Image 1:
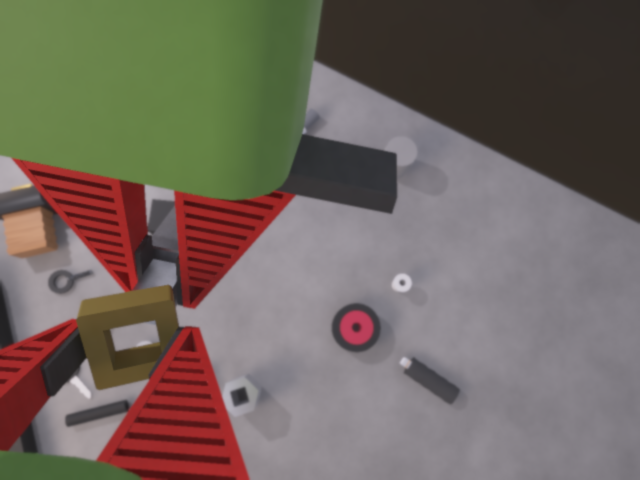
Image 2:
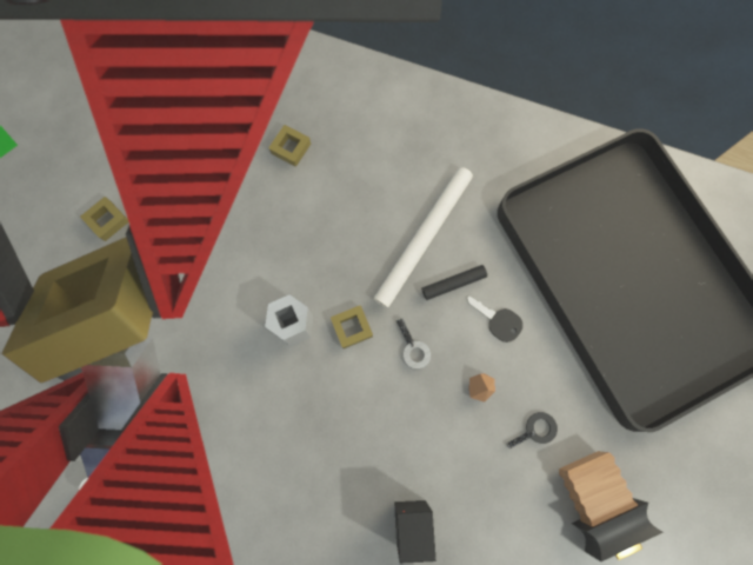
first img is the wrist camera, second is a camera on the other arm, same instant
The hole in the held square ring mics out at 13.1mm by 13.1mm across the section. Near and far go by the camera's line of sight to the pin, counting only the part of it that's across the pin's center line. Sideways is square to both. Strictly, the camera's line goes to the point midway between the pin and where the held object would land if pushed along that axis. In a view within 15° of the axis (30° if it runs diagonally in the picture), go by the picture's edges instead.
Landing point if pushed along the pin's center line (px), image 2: (112, 347)
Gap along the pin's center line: 6.9 mm
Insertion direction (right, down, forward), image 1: [0.10, -0.55, 0.83]
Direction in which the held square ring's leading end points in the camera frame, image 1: [-0.32, -0.37, 0.87]
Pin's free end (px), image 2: (116, 342)

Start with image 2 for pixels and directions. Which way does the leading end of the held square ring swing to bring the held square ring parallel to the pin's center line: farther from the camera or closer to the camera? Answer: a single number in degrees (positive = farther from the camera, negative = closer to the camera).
-0.3

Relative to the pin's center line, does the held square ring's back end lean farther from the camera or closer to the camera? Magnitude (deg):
Closer, 0.3°

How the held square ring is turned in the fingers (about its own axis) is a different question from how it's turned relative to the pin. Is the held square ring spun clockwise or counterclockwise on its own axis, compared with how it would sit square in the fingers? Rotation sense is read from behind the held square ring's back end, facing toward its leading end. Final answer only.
Counterclockwise
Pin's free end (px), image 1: (145, 315)
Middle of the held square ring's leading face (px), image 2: (105, 320)

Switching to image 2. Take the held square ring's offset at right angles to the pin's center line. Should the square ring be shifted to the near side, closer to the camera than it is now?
No

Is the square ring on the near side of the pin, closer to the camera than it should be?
Yes
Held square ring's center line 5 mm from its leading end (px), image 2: (89, 304)

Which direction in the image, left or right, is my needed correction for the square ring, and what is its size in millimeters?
Right, 0.9 mm

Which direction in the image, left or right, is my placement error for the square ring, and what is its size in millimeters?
Left, 0.9 mm
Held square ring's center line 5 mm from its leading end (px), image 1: (134, 336)
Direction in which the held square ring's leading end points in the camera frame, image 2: [0.35, 0.68, 0.65]
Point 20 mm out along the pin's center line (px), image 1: (114, 365)

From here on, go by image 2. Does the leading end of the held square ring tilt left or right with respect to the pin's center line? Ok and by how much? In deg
Right, 26.6°

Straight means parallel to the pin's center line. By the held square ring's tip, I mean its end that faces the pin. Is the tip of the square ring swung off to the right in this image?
Yes.
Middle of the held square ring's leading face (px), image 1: (135, 327)
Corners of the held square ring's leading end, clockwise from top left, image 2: (70, 303), (164, 263), (147, 340), (38, 385)

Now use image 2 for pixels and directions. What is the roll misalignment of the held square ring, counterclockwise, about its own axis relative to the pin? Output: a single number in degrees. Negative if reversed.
10.6
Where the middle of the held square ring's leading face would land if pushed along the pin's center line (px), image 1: (145, 311)
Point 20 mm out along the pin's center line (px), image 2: (96, 260)
